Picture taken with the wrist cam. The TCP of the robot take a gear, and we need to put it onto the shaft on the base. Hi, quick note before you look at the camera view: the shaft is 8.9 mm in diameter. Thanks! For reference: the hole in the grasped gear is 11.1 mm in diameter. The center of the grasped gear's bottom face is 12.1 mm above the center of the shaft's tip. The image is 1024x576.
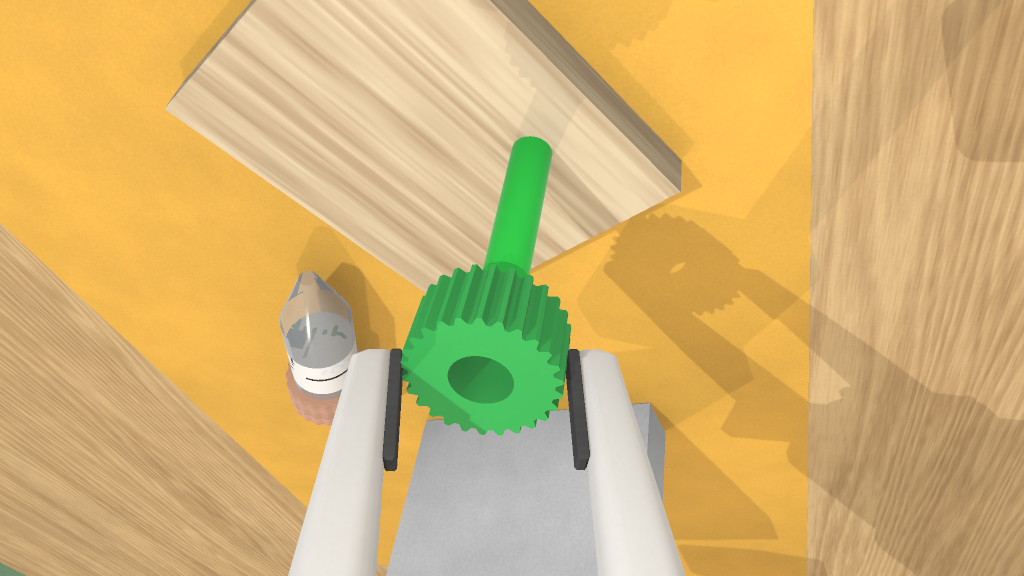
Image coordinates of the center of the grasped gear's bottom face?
(494, 325)
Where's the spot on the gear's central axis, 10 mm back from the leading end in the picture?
(484, 365)
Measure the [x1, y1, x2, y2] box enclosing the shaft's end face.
[482, 261, 528, 292]
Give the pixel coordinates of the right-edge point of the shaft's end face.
(528, 282)
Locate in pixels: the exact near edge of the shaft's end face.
(508, 262)
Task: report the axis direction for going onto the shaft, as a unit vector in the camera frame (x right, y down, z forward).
[0.16, -0.77, 0.62]
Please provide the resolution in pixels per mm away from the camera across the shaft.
3.3
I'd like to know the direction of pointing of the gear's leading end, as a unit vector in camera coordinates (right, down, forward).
[0.15, -0.63, 0.76]
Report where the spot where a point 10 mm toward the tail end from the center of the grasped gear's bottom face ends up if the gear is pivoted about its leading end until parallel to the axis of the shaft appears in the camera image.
(484, 372)
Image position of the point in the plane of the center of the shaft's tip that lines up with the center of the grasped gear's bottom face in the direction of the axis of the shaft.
(505, 273)
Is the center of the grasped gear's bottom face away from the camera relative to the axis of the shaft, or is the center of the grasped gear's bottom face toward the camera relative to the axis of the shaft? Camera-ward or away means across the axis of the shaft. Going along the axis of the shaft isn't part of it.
toward
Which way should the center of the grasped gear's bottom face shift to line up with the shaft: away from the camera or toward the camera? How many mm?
away, 1 mm
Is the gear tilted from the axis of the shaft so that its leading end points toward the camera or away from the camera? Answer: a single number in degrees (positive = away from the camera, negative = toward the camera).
+12
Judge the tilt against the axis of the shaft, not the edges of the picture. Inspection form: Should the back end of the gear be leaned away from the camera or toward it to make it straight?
The back end should be leaned 12° away from the camera.
